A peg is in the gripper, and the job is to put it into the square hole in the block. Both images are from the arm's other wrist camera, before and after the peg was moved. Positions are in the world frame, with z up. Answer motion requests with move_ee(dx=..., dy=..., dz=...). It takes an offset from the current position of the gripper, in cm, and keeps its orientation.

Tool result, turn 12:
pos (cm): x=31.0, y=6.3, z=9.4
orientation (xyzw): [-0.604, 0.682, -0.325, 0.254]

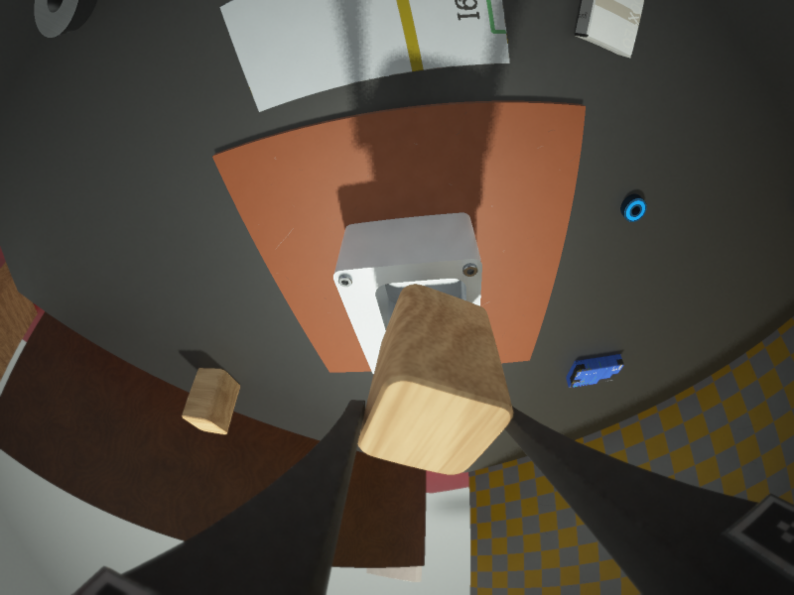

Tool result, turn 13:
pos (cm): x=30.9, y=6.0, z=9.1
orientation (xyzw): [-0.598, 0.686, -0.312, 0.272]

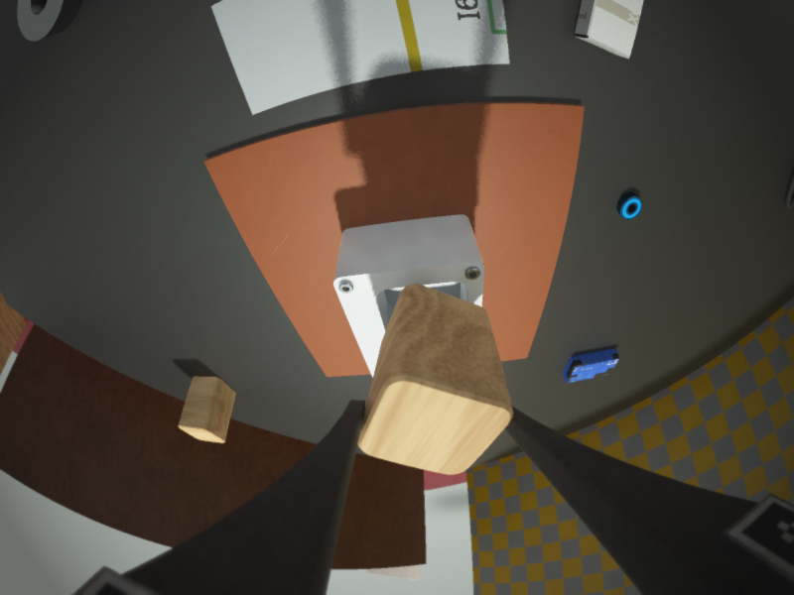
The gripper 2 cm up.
move_ee(dx=0.0, dy=0.0, dz=2.0)

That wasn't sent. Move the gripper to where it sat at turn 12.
move_ee(dx=0.1, dy=0.3, dz=0.3)

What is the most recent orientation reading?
[-0.598, 0.686, -0.312, 0.272]

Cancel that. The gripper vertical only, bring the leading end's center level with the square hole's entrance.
move_ee(dx=0.0, dy=0.0, dz=-1.1)
